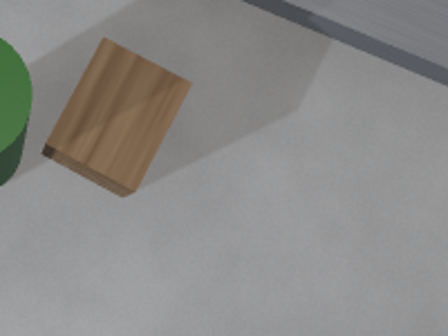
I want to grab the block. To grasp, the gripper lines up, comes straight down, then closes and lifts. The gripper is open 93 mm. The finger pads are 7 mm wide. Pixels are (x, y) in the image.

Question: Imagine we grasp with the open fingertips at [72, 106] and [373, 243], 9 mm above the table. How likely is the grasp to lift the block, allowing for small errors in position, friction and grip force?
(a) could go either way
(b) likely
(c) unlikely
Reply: a
